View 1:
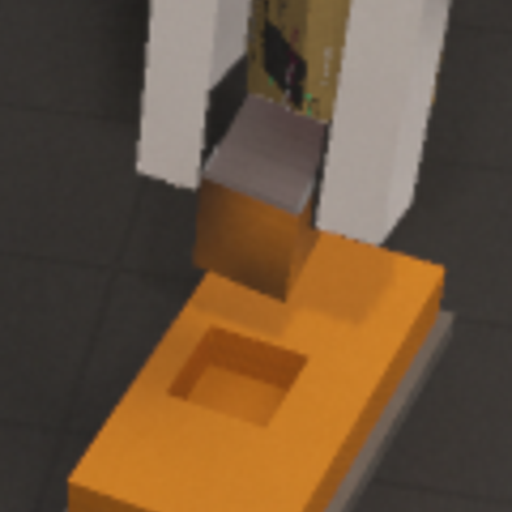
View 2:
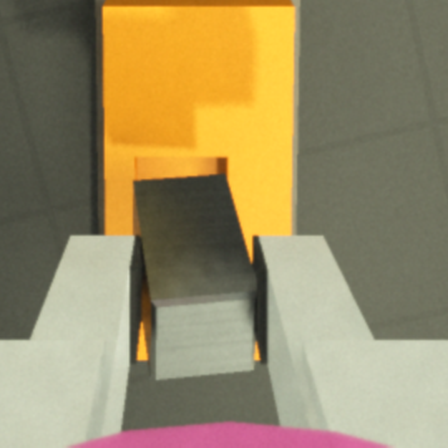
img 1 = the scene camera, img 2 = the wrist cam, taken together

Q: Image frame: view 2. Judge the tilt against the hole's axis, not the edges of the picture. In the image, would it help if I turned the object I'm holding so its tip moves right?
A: Yes
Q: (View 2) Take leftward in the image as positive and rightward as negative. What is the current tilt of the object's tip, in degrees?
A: 8.2°
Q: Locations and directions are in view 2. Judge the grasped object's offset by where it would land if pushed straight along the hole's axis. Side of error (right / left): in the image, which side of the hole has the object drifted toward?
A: Left
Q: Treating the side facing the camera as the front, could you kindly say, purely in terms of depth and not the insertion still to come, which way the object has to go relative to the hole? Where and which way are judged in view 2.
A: Toward the back
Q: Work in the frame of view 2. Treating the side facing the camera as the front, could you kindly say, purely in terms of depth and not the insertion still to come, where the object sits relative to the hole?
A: In front of it
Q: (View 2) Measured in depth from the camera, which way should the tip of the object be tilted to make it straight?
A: Away from the camera
